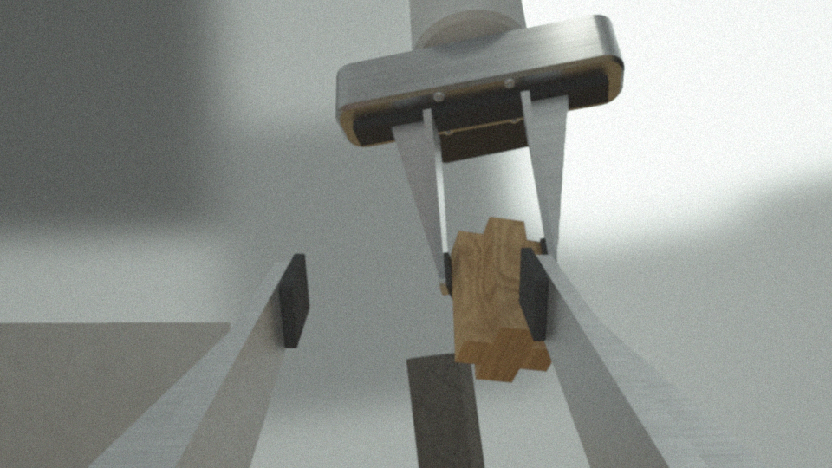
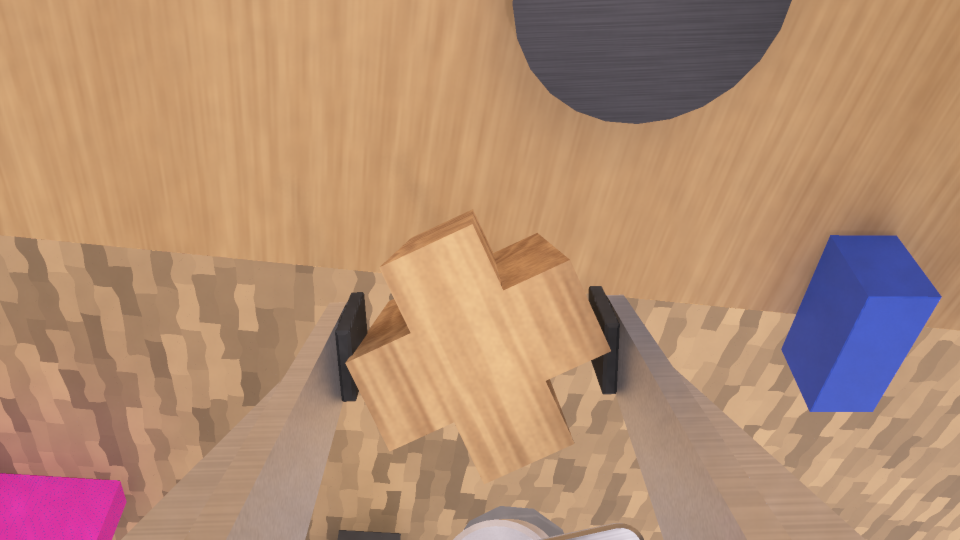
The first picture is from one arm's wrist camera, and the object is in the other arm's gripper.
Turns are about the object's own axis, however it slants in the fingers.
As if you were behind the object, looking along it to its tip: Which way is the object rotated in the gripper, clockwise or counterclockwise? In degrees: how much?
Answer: 23 deg counterclockwise
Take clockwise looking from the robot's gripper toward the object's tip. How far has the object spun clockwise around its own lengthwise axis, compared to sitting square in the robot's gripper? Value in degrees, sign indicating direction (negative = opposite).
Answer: -23
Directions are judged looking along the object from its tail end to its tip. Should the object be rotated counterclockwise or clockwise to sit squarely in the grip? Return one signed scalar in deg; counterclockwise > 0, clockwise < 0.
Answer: -23
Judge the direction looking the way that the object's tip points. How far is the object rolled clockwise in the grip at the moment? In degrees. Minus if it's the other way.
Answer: -23
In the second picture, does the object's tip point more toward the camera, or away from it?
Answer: away
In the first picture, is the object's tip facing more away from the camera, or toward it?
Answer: toward
